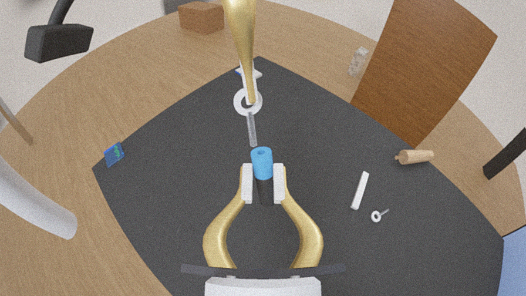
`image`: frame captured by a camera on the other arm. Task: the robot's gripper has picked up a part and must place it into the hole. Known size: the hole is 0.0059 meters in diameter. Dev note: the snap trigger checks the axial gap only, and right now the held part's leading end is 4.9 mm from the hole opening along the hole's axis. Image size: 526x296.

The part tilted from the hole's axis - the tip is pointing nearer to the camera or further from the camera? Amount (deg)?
0°

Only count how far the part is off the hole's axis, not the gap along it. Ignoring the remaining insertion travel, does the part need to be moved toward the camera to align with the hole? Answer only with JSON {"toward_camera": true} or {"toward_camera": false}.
{"toward_camera": true}

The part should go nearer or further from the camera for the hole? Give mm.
Nearer, 3.1 mm.
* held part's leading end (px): (253, 145)
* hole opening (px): (261, 152)
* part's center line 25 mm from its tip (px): (249, 112)
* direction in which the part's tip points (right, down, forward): [0.09, 0.85, 0.52]
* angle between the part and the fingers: 2°
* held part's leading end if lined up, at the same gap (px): (260, 146)
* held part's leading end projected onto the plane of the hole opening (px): (254, 150)
